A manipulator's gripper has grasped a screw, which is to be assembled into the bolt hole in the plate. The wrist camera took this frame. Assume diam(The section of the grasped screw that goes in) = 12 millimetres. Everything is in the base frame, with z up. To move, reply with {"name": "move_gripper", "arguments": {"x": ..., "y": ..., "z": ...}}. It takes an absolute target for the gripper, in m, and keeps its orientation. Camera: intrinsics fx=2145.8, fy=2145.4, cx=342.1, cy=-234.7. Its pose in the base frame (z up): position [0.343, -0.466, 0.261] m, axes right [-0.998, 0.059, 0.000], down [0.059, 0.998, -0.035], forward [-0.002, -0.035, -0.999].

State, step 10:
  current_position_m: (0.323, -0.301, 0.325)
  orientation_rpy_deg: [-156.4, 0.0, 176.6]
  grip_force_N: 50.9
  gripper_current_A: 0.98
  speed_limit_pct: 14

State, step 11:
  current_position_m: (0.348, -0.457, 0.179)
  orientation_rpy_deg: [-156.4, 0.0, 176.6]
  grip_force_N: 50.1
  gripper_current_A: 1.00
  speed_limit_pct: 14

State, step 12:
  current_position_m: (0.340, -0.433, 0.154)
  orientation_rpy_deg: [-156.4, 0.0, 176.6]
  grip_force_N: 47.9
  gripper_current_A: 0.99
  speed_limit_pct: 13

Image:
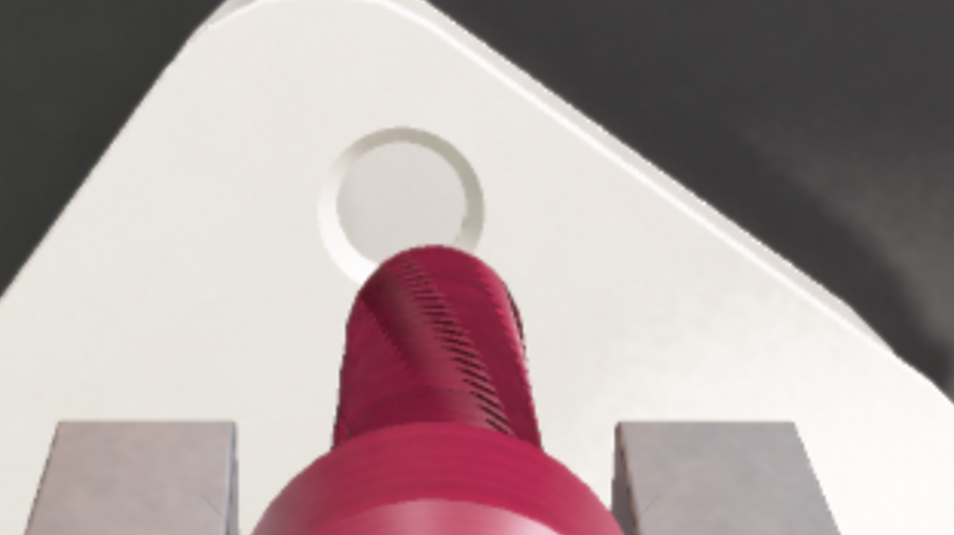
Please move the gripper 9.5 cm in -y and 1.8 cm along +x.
{"name": "move_gripper", "arguments": {"x": 0.358, "y": -0.528, "z": 0.154}}

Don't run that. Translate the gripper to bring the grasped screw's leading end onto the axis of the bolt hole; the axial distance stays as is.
{"name": "move_gripper", "arguments": {"x": 0.340, "y": -0.428, "z": 0.154}}

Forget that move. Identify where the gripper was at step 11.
(0.348, -0.457, 0.179)
